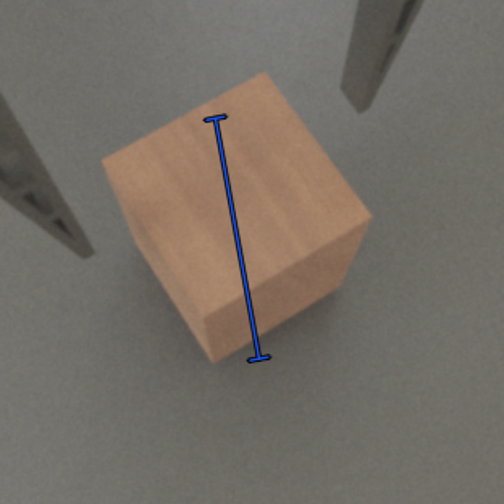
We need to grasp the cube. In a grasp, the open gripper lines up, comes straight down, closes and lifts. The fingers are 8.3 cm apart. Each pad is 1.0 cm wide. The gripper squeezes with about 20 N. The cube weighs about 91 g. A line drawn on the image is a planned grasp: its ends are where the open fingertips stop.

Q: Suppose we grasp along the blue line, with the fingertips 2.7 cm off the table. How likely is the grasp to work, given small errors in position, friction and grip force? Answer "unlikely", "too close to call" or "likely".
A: likely
